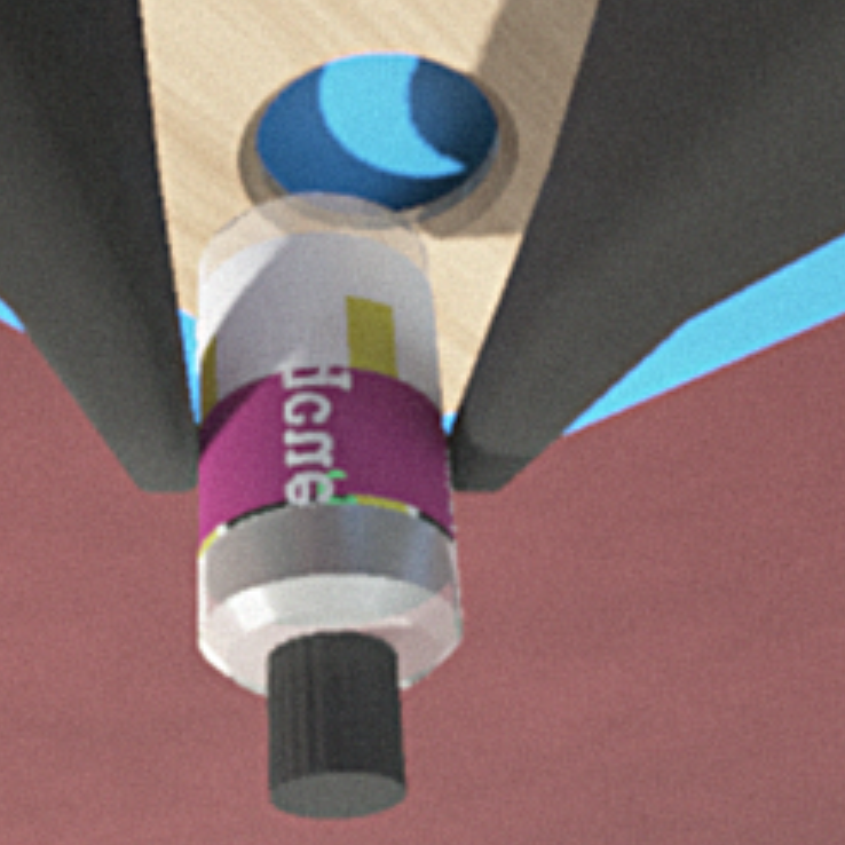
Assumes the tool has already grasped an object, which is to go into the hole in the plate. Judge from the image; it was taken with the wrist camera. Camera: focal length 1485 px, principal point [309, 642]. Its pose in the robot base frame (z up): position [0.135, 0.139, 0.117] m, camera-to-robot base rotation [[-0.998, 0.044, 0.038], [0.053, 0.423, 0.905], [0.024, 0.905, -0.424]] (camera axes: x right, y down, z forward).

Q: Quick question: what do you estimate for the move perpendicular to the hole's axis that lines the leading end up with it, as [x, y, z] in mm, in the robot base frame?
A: [-6.5, -1.2, 0.0]

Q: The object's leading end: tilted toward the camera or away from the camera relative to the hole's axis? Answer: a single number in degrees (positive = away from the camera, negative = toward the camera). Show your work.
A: Leading end at [314, 259]
50 mm back along its center line: [336, 751]
If it were straight, that would be at [329, 754]
The difference has a component of 2.8 px toward the camera
At about 4.46 px/mm, that's 2.8 / 4.46 = 0.6 mm
Its back end leans asin(0.6 / 50) = 1° that way, so its leading end points away from the camera
So: 1

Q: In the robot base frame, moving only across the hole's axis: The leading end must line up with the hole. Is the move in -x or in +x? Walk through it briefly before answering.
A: Move right ≈ 6.5 mm, along [-1.00, 0.00, 0.00]
Move away from the camera ≈ -1.2 mm, along [0.00, 1.00, 0.00]
x: 6.5 × -1.0 + -1.2 × 0.0 = -6.5 mm
So: -x

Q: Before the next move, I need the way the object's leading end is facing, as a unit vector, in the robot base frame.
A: [0.01, 0.01, -1.00]

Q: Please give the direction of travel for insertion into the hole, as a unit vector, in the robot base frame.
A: [0.00, 0.00, -1.00]

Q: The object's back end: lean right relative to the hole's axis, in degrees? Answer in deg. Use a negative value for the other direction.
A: 1

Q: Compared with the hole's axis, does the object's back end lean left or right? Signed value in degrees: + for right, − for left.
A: 1

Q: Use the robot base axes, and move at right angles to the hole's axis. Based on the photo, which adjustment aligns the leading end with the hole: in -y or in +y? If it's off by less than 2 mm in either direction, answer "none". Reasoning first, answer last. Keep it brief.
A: Move right ≈ 6.5 mm, along [-1.00, 0.00, 0.00]
Move away from the camera ≈ -1.2 mm, along [0.00, 1.00, 0.00]
y: 6.5 × 0.0 + -1.2 × 1.0 = -1.2 mm
So: none
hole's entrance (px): [377, 161]
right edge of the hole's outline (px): [500, 154]
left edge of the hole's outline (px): [255, 168]
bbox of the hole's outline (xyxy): [255, 67, 500, 243]
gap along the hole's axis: 10.4 mm
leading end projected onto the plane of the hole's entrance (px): [311, 174]
